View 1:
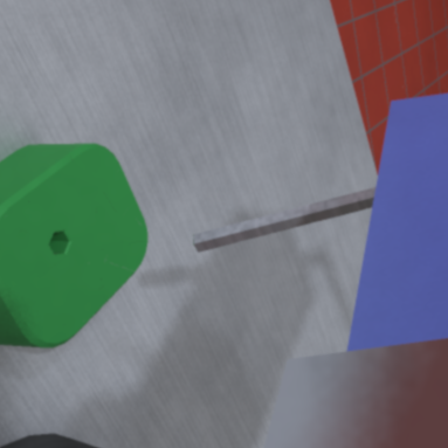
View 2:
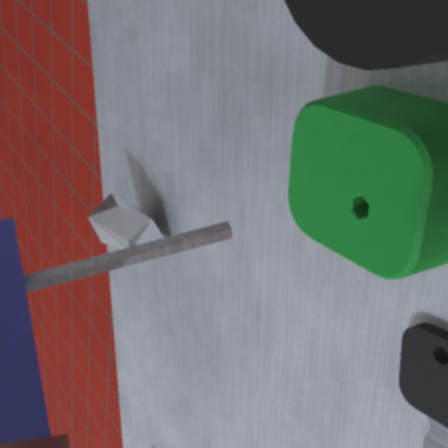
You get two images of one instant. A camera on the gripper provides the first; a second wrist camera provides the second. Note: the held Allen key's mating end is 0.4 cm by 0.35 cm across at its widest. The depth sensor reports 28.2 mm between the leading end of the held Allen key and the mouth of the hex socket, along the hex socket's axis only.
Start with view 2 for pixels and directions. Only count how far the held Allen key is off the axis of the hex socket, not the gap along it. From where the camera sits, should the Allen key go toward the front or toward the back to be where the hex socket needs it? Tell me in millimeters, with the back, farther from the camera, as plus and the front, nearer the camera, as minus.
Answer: -1.6 mm

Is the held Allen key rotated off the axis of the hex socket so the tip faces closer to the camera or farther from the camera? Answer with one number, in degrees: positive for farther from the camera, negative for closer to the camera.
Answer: -17

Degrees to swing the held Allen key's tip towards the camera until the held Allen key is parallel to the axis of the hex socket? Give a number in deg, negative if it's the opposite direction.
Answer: -17
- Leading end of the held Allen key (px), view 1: (197, 243)
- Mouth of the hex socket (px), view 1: (60, 242)
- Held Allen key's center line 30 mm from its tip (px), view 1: (347, 204)
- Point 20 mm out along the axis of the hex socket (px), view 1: (148, 244)
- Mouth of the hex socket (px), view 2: (359, 207)
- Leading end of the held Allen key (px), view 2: (229, 229)
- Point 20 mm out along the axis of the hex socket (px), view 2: (274, 232)
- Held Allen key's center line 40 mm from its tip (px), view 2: (31, 282)
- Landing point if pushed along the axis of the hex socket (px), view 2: (349, 195)
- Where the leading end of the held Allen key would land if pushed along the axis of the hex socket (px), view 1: (73, 240)
